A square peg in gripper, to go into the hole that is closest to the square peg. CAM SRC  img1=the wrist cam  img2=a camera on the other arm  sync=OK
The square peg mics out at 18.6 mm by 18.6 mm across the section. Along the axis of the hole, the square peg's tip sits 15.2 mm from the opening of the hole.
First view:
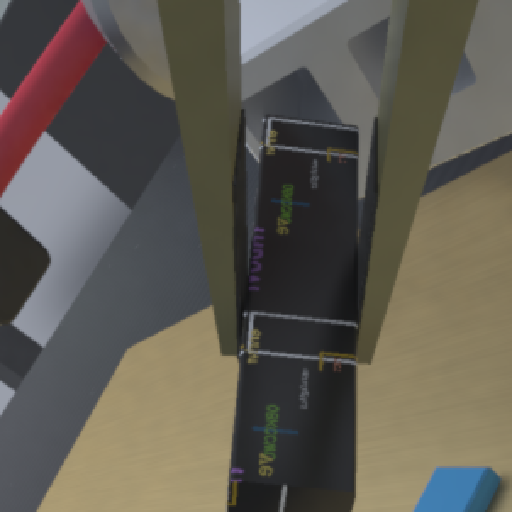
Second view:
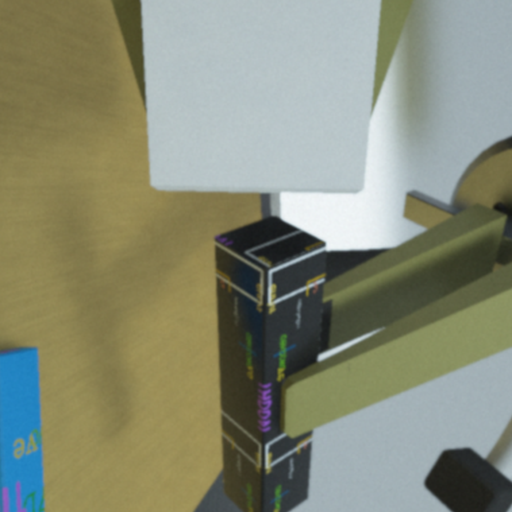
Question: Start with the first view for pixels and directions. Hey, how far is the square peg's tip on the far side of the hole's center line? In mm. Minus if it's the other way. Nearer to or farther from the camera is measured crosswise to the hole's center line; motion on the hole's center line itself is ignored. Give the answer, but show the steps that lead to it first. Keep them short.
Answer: The first view: tip at x=306, y=165, hole at x=293, y=124
The second view: tip at x=270, y=239, hole at x=273, y=178
Let g be the gap along the axis, d the offset away from the first view's camera, and s the offset to the right in the first view
s ≈ 4.5 mm
In the first view it looks 6.1 mm out along the axis: 0.63 g + 0.77 d - 0.01 s = 6.1
In the second view it looks 13.5 mm out along the axis: 0.98 g + 0.16 d - 0.14 s = 13.5
Solving: g = 15.1 mm, d = -4.4 mm
So: -4.4
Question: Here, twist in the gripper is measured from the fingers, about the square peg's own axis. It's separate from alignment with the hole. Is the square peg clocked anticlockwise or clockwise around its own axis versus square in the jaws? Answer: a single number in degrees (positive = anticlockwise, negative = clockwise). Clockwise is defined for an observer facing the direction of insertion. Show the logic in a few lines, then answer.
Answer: Across its tip, its midline runs from x=260, y=159 to x=352, y=171
Square in the fingers, that would run from x=260, y=162 to x=352, y=168
So it's rolled about 4° clockwise
So: -4
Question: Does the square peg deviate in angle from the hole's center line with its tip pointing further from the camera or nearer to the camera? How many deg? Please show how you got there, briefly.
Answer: If it were straight, the square peg would be seen about 41° from end-on
It's seen about 34° from end-on
Its back end leans 41 - 34 = 7° nearer to the camera, so its tip points further from the camera
So: Further, 7 deg
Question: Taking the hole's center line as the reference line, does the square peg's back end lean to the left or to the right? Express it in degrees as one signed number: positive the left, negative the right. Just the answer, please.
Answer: -6
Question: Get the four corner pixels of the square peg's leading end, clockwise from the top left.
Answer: x=263, y=113, x=360, y=126, x=344, y=211, x=257, y=201
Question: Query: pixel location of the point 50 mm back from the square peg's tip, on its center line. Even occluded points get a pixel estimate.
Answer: x=296, y=349
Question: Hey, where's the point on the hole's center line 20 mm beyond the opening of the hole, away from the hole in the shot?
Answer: x=276, y=194
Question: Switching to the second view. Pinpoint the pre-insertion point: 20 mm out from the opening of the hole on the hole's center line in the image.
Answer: x=271, y=269
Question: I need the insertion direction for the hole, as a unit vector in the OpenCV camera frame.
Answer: [0.02, -0.91, -0.42]
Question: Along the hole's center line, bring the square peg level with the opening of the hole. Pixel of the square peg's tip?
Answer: x=272, y=172
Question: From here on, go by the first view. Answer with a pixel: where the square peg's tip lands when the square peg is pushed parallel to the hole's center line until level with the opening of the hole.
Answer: x=318, y=112
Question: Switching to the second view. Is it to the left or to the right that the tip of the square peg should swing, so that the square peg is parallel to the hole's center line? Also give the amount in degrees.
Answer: 0 deg
